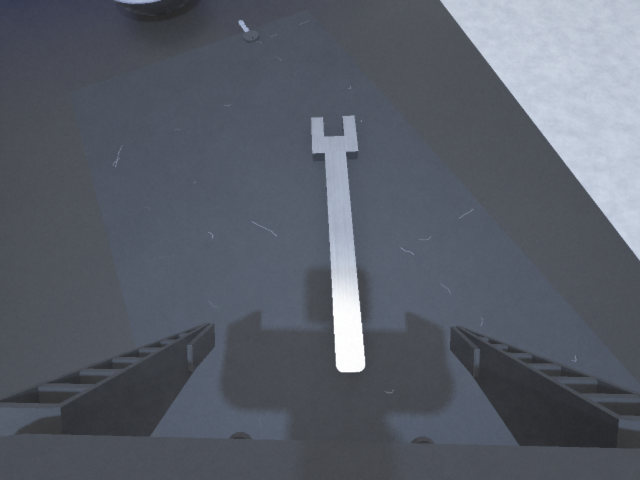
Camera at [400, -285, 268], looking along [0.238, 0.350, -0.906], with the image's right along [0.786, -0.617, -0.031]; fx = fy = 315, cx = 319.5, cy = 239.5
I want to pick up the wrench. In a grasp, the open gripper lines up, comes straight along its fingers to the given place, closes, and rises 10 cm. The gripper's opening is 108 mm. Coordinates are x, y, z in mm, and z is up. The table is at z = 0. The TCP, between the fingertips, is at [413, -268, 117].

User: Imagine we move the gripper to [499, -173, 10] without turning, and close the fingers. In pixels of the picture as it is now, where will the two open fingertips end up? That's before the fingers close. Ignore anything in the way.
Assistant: [281, 212] and [396, 212]

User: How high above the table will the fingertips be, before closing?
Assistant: 10 mm

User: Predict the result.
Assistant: It's held firmly, and lifts cleanly.

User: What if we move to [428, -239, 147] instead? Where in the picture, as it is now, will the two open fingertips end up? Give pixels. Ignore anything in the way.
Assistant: [186, 246] and [444, 247]

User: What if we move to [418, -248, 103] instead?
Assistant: [213, 301] and [417, 303]

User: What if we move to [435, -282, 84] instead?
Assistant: [279, 338] and [474, 340]

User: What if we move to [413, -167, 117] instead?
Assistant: [127, 193] and [313, 192]

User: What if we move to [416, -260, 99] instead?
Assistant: [224, 324] and [429, 326]

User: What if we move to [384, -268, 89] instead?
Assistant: [184, 377] and [391, 381]
